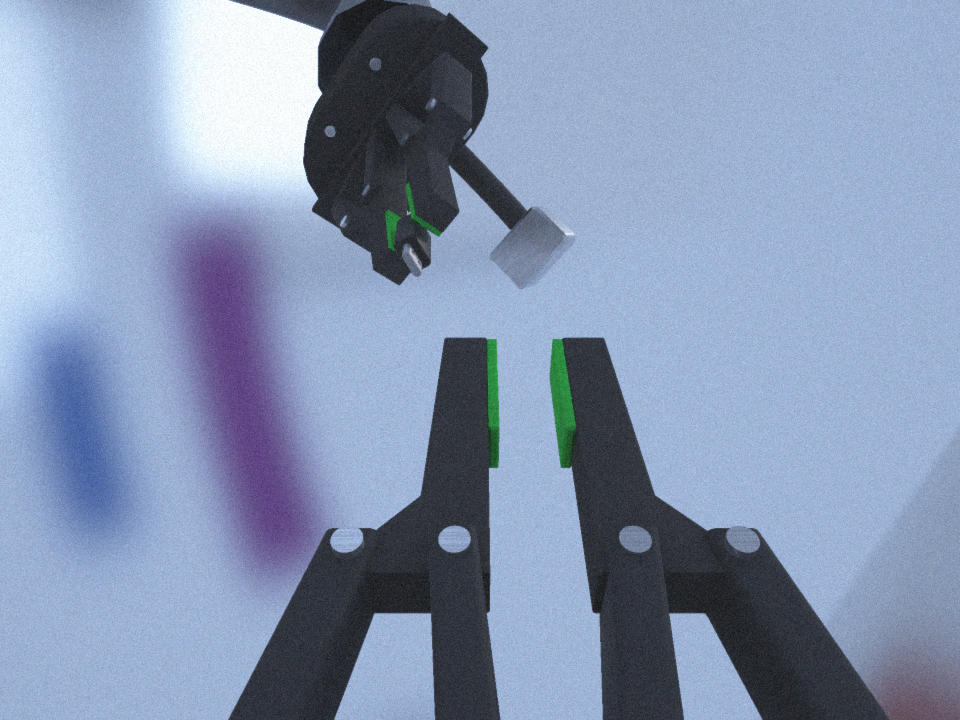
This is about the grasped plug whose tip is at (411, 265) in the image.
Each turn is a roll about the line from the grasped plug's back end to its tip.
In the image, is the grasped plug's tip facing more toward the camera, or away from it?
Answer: toward

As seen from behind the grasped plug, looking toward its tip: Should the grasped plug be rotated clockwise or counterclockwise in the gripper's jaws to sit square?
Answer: clockwise

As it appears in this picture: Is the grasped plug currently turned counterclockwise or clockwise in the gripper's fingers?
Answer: clockwise
